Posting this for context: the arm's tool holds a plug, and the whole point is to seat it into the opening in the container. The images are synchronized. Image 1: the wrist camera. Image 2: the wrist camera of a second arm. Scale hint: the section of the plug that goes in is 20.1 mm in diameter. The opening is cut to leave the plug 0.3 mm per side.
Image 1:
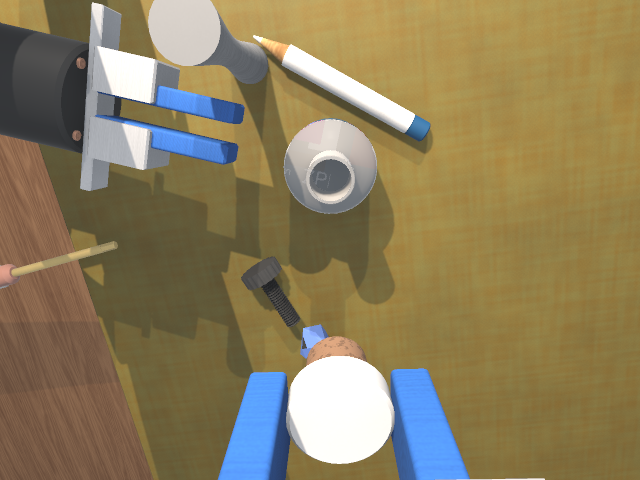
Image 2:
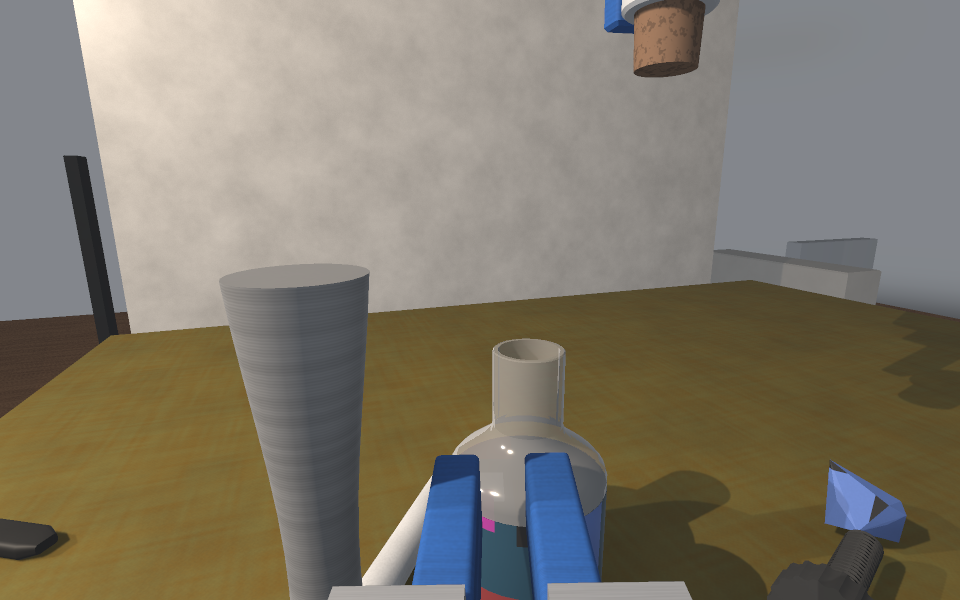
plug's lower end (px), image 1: (336, 362)
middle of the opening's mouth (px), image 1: (330, 180)
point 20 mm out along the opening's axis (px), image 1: (330, 187)
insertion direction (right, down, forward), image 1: [0.02, -0.30, 0.95]
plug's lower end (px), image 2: (665, 70)
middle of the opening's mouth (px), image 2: (528, 349)
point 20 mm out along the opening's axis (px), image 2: (529, 290)
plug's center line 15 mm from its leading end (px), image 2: (668, 17)
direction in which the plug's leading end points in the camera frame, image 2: [0.01, 0.98, 0.20]
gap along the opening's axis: 87.9 mm
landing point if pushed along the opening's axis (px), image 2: (645, 339)
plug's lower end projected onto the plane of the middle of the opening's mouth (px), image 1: (333, 263)

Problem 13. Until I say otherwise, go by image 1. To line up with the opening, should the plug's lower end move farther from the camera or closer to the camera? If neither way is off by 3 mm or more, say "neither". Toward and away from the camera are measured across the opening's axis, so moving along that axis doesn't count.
closer

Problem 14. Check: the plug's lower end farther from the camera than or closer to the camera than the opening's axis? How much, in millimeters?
farther, 43.4 mm

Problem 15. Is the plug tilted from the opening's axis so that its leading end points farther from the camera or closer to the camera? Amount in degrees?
0 degrees
